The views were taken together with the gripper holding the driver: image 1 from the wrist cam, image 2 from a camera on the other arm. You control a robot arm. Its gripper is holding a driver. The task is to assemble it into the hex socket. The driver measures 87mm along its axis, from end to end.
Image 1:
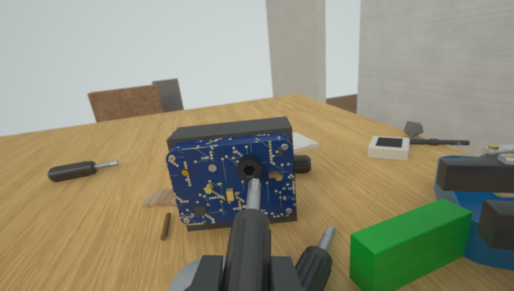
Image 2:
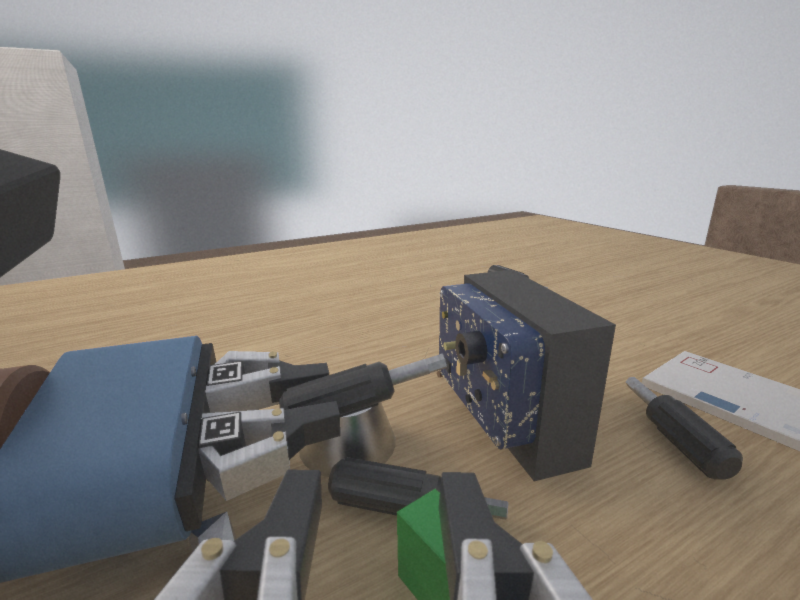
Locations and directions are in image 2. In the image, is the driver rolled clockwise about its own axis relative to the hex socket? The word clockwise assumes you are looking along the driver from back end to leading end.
Yes
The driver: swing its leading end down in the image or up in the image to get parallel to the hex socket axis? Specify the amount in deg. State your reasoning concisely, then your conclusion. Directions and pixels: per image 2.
Leading end at x=445, y=360
50 mm back along its center line: x=354, y=389
If it were straight, that would be at x=351, y=375
The difference has a component of 15.4 px down in the image
At about 1.99 px/mm, that's 15.4 / 1.99 = 7.7 mm
Its back end leans asin(7.7 / 50) = 9° that way, so its leading end points up in the image
Answer: Down, 9 degrees
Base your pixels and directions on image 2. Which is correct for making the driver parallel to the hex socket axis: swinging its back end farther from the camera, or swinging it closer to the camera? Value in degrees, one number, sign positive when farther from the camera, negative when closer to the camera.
-11
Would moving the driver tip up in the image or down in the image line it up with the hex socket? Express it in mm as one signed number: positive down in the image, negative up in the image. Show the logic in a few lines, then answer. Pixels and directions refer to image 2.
Leading end at x=445, y=360, hex socket at x=461, y=349
Gap along the axis ≈ 10.9 mm
Pushed straight in, it lands at x=464, y=357
Its miss has a component of 8.6 px down in the image
Scale that way ≈ 1.88 px/mm
Offset = 8.6 / 1.88 = 4.6 mm
Answer: -4.6
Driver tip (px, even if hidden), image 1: x=254, y=182
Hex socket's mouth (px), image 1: x=249, y=171
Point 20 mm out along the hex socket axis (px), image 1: x=249, y=184
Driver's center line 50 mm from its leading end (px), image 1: x=249, y=246
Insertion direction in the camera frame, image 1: [-0.02, -0.36, 0.93]
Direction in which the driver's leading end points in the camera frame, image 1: [0.05, -0.57, 0.82]
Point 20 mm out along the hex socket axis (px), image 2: x=426, y=354
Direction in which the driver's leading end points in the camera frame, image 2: [0.95, -0.29, 0.09]
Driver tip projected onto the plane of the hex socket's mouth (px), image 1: x=254, y=175
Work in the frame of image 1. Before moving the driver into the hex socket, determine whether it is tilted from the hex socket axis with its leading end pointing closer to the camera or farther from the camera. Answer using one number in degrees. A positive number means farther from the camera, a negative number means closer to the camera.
-14
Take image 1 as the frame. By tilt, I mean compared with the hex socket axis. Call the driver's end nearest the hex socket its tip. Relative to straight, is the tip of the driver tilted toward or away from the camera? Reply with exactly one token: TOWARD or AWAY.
TOWARD
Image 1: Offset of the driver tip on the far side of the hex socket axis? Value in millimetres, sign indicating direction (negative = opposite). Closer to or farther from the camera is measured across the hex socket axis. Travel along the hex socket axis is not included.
+2.9
